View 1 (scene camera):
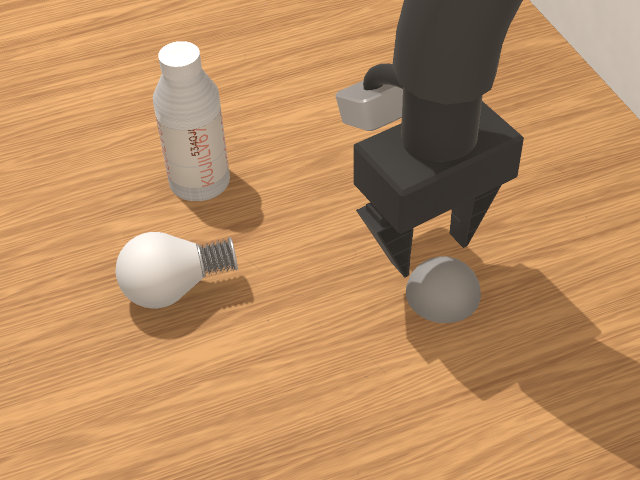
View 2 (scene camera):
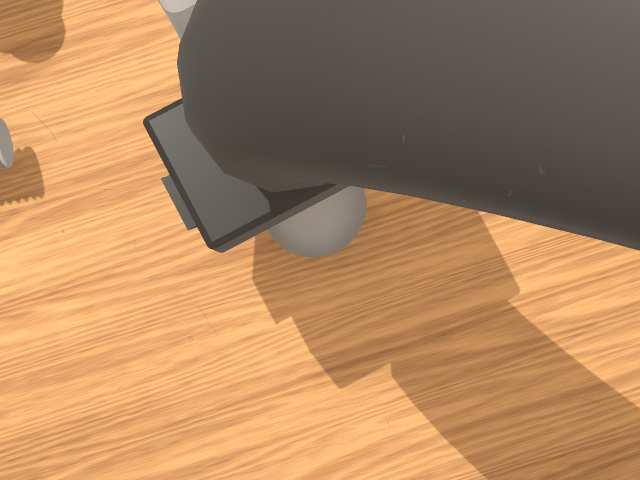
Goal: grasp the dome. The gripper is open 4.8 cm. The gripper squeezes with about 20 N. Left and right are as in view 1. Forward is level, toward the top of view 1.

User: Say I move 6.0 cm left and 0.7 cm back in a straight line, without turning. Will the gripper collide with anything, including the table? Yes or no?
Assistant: No
